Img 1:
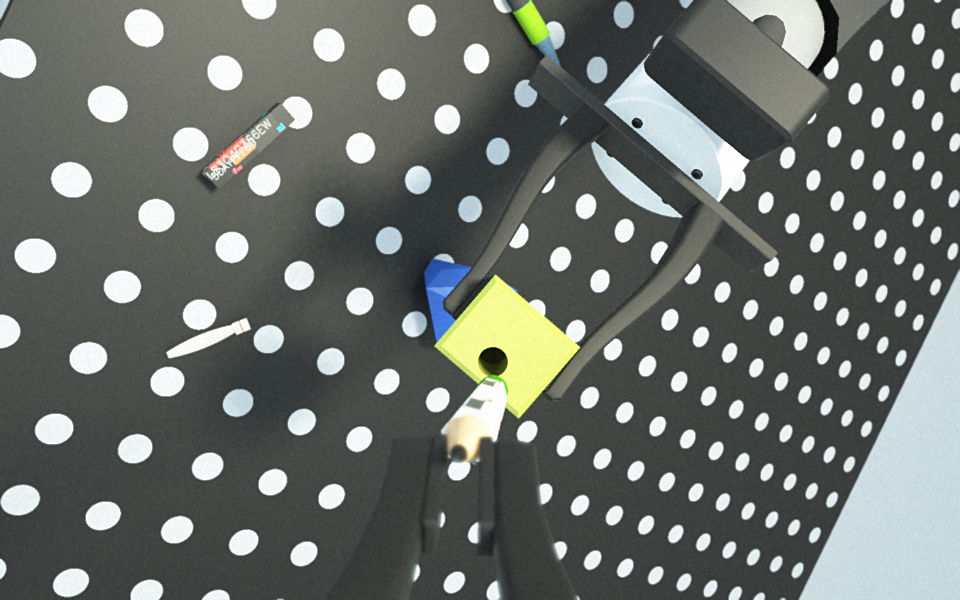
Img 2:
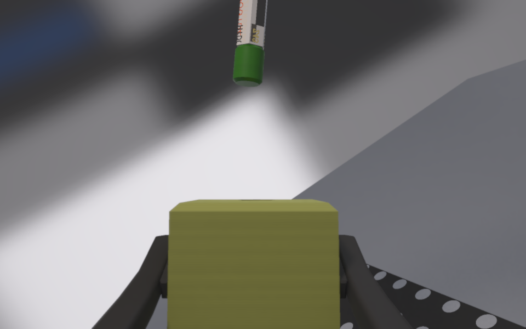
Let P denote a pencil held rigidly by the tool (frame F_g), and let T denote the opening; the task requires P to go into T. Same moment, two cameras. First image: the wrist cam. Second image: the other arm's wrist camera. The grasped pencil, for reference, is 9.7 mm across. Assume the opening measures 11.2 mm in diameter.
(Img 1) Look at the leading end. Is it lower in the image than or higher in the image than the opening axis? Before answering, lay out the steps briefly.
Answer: Leading end at (493, 390), opening at (492, 361)
Gap along the axis ≈ 37.5 mm
Pushed straight in, it lands at (493, 374)
Its miss has a component of 12.4 px toward the bottom of the picture
Scale that way ≈ 2.71 px/mm
Offset = 12.4 / 2.71 = 4.6 mm
So: Lower
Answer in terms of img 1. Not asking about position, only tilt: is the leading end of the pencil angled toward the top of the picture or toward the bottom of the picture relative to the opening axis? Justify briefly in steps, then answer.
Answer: Leading end at (493, 390)
50 mm back along its center line: (483, 407)
If it were straight, that would be at (492, 422)
The difference has a component of 14.7 px toward the top of the picture
At about 4.1 px/mm, that's 14.7 / 4.1 = 3.6 mm
Its back end leans asin(3.6 / 50) = 4° that way, so its leading end points toward the bottom of the picture
So: Down
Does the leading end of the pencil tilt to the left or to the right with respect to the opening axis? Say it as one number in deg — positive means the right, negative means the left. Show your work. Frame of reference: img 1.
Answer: Leading end at (493, 390)
50 mm back along its center line: (483, 407)
If it were straight, that would be at (492, 422)
The difference has a component of 8.9 px to the left
At about 4.11 px/mm, that's 8.9 / 4.11 = 2.2 mm
Its back end leans asin(2.2 / 50) = 3° that way, so its leading end points to the right
So: 3
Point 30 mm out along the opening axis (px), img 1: (492, 372)
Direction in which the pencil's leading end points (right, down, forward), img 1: [0.07, 0.06, 1.00]
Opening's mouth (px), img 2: (256, 199)
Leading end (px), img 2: (247, 84)
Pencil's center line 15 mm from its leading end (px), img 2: (251, 38)
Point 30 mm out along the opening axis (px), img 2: (256, 104)
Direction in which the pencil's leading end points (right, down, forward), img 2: [-0.08, 1.00, -0.05]
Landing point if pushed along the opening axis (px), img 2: (247, 199)
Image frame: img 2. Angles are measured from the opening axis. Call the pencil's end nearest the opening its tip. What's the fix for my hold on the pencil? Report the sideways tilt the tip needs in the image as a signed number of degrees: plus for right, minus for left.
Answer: 5°
